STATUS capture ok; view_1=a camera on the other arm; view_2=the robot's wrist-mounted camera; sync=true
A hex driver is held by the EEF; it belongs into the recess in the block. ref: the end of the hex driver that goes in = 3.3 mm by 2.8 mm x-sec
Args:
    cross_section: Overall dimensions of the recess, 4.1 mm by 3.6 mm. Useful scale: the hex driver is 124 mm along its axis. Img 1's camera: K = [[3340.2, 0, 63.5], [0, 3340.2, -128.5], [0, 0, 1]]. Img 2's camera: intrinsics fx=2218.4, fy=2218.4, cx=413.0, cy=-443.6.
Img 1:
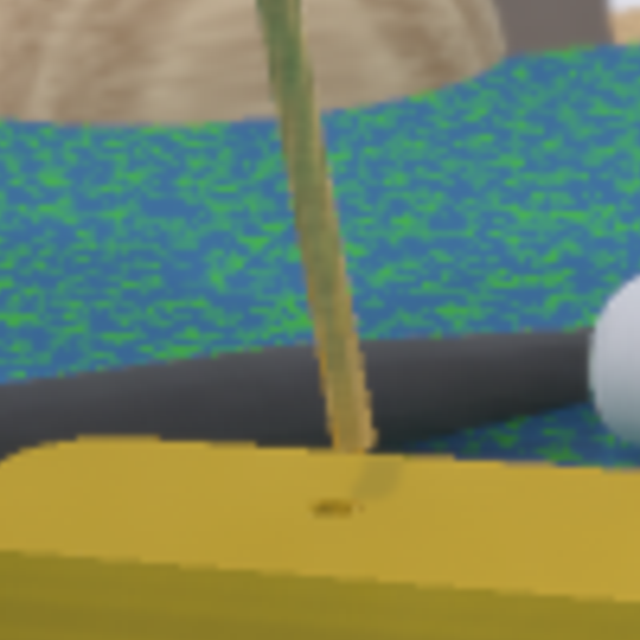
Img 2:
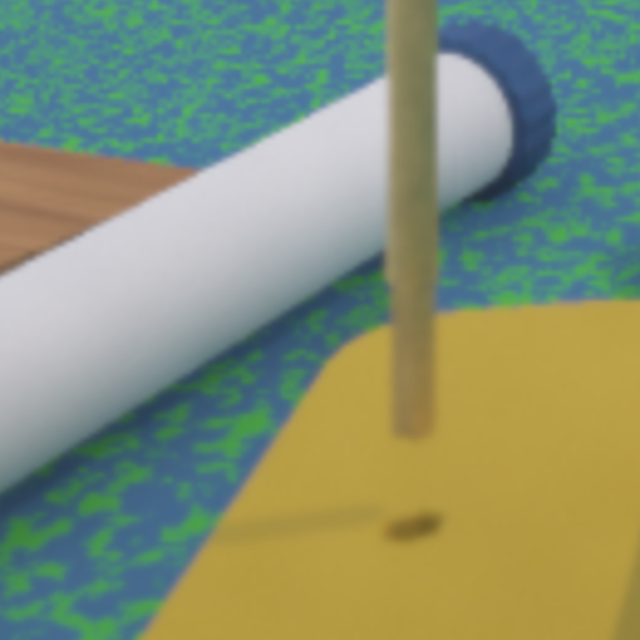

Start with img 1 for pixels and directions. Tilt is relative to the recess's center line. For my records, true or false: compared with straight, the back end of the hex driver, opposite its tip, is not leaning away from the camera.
True
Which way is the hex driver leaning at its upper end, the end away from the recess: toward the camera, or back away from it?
Toward the camera
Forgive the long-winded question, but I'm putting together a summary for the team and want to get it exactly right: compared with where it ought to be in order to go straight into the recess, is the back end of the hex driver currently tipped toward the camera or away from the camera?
Toward
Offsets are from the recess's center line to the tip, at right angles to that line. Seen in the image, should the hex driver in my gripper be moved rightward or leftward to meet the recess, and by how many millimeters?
Leftward, 1.8 mm
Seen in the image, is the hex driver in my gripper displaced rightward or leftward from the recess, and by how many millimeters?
Rightward, 1.8 mm
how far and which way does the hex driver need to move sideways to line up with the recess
1.8 mm left
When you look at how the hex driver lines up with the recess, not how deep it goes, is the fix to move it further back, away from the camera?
Yes
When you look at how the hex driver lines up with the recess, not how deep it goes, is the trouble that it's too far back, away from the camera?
No
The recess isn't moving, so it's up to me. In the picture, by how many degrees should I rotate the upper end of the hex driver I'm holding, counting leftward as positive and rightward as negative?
-6°
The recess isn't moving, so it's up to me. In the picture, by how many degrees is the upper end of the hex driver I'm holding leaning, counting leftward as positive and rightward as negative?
6°
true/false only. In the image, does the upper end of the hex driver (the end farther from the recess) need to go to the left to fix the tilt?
false
